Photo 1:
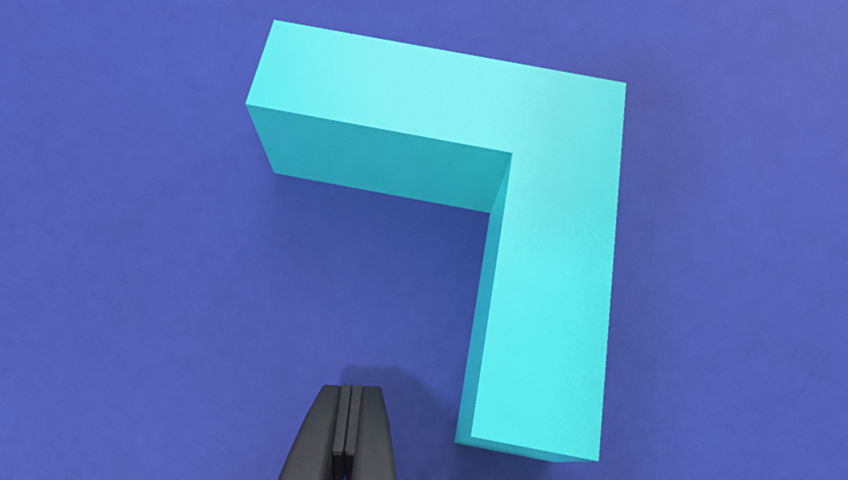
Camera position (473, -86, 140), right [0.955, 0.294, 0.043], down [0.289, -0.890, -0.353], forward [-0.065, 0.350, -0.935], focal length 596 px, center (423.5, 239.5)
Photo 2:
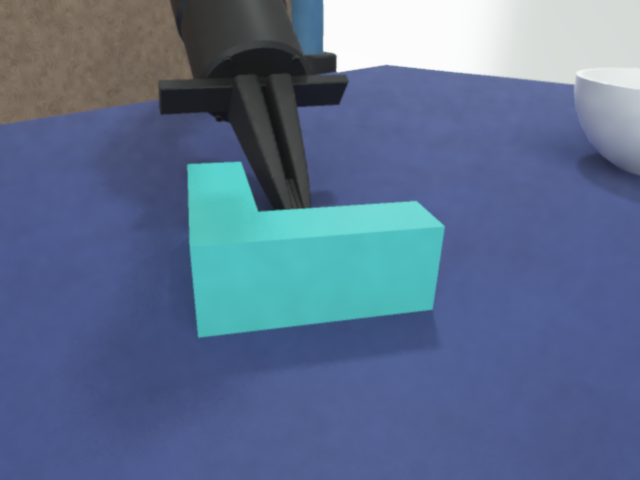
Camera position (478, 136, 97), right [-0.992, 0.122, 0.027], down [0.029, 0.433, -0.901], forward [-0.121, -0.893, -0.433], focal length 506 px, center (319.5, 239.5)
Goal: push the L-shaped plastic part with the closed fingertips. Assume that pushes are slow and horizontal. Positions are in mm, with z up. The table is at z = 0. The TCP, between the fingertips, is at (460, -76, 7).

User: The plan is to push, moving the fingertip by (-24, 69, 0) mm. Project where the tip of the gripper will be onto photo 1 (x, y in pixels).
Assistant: (353, 107)

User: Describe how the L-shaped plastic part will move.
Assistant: It slides, and turns clockwise by about 20° (seen from above).
